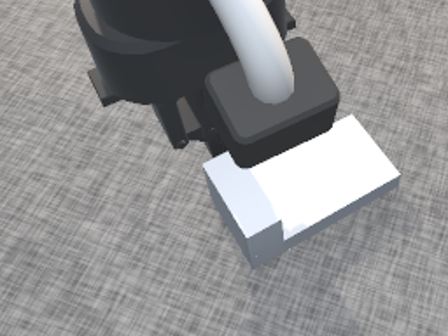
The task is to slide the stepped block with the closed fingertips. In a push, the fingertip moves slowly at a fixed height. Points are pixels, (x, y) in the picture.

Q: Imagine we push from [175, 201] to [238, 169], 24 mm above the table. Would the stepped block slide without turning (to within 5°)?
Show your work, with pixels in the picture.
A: In the picture, it goes mostly right.
The center of mass is at [289, 191]. Projected to the push's height, it's at [288, 178].
The push's line passes above the center of mass.
Pushing right, above the center of mass, turns it clockwise.
Answer: No.
